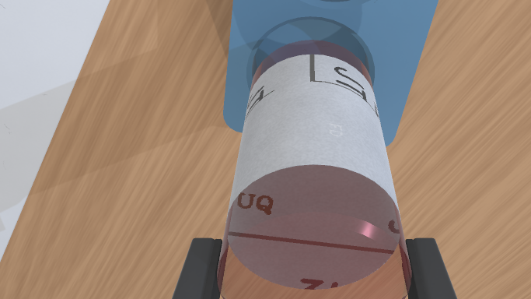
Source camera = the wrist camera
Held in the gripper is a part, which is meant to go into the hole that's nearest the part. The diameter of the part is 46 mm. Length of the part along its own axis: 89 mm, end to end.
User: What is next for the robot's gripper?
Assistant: It's lined up and straight, so slide it straight in.
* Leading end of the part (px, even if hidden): (311, 92)
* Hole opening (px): (310, 76)
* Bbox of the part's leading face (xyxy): [256, 42, 366, 137]
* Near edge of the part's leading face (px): (311, 42)
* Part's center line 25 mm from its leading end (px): (312, 130)
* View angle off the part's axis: 31 degrees
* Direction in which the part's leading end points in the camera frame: [0.00, -0.54, 0.84]
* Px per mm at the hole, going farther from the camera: 2.2
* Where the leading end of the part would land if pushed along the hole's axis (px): (311, 76)
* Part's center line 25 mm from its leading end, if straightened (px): (312, 130)
